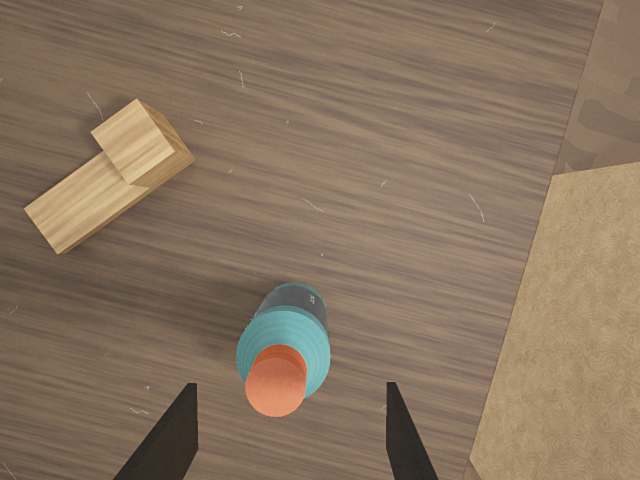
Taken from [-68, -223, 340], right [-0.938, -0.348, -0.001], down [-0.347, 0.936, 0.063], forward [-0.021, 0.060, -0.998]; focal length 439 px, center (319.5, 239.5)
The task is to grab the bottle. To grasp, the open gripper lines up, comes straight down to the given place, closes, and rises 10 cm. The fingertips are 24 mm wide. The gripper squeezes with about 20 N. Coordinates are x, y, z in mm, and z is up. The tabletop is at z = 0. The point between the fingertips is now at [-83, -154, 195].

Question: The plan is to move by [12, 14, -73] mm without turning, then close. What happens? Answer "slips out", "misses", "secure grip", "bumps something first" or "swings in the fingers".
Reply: secure grip

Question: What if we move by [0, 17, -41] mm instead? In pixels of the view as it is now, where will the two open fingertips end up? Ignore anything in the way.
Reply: [211, 408] and [358, 408]

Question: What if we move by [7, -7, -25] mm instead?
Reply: [202, 365] and [365, 365]

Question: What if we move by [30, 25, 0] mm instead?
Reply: [90, 452] and [277, 452]

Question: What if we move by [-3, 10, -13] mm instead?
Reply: [205, 428] and [378, 428]
